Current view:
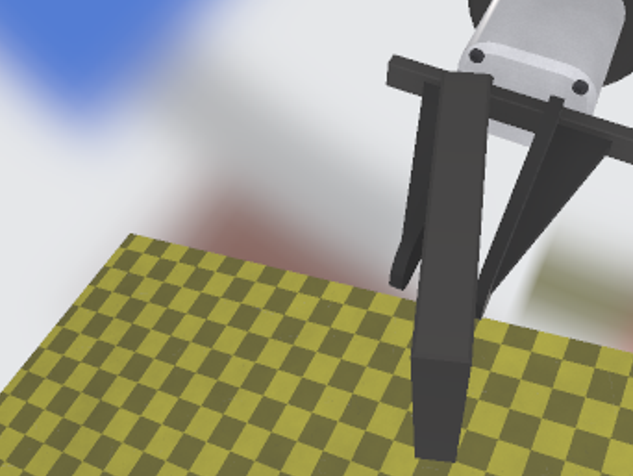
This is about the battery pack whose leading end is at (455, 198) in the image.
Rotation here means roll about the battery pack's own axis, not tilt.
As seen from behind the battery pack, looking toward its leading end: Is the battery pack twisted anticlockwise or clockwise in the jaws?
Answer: clockwise
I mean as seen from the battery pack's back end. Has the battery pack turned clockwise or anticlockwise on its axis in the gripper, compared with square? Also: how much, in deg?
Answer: 15° clockwise
